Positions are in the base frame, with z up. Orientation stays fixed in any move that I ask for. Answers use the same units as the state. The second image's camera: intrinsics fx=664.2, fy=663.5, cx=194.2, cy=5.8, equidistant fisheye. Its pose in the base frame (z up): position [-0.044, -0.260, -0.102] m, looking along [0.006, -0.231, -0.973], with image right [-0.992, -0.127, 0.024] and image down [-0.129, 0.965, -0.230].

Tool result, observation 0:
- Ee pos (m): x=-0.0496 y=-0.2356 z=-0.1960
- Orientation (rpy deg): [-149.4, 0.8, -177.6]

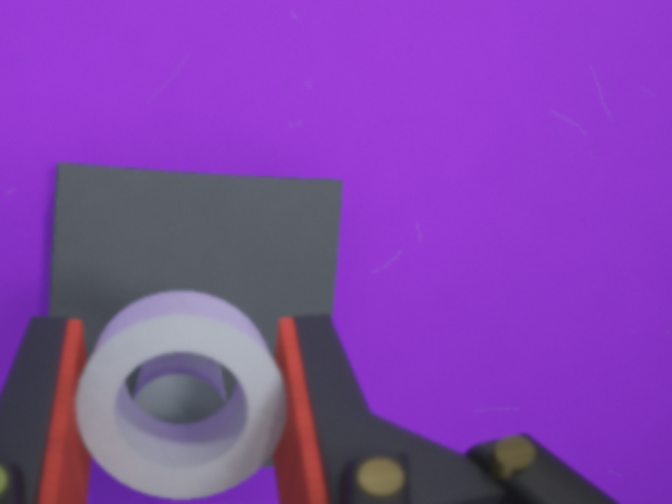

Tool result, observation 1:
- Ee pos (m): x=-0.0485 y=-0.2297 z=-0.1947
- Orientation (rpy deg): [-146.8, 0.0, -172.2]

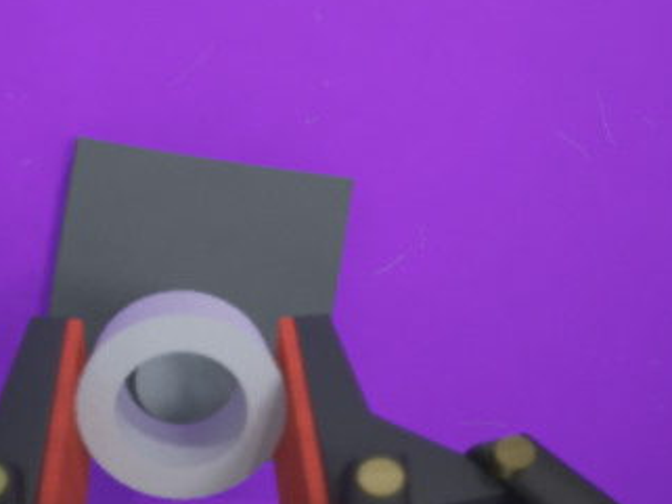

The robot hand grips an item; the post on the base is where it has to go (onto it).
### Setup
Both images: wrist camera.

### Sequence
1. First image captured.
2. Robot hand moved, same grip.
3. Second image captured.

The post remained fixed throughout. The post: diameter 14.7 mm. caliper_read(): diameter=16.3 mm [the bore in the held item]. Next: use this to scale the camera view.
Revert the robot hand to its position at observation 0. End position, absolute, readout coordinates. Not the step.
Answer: x=-0.0496 y=-0.2356 z=-0.1960

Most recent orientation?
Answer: [-146.8, 0.0, -172.2]

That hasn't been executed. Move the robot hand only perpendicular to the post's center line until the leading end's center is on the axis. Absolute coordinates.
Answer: x=-0.0494 y=-0.2265 z=-0.1947
